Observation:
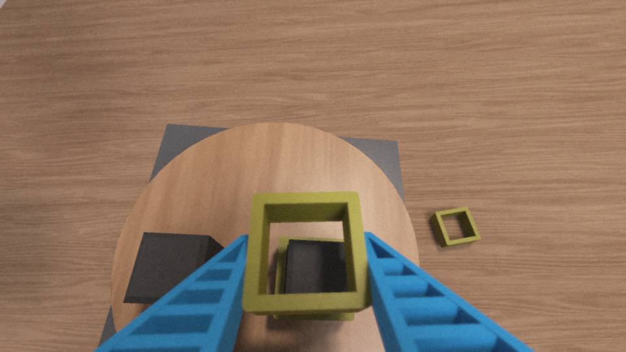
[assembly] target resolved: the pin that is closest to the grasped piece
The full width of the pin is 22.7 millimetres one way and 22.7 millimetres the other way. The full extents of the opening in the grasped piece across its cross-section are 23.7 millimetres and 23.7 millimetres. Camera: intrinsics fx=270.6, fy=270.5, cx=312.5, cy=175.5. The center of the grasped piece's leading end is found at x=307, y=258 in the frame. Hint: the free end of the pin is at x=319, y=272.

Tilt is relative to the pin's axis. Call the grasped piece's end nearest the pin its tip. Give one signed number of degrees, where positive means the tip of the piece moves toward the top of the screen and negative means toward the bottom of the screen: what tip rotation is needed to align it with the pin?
6
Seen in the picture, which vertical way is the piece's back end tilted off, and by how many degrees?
Up, 6°
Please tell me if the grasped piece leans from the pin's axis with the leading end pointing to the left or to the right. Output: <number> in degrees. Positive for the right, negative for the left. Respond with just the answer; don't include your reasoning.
+4
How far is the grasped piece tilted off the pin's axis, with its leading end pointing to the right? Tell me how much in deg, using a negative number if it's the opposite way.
+4
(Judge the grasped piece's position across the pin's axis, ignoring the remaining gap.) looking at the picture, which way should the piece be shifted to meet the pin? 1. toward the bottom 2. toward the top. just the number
1
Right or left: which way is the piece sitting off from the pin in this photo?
left
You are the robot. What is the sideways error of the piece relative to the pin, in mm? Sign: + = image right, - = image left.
-5 mm
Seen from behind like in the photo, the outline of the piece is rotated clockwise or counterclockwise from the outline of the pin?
counterclockwise
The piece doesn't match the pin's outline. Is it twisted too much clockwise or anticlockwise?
anticlockwise
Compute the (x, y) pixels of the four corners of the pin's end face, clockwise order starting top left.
x=294, y=243, x=345, y=246, x=347, y=303, x=290, y=301
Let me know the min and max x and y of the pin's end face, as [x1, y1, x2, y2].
[290, 243, 347, 303]
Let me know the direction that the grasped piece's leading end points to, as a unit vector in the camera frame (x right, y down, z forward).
[-0.01, 0.51, 0.86]
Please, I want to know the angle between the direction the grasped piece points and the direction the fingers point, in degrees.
49°
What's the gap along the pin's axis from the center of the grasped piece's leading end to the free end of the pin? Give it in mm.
Hard to tell when looking along the axis: roughly 5 to 16 mm. A look from the side would help.
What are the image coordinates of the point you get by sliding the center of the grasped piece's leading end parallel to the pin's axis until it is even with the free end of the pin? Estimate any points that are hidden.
x=304, y=263
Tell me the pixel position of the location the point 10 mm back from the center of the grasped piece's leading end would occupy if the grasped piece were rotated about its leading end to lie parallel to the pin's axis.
x=309, y=253
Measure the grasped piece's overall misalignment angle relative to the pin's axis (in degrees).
7°
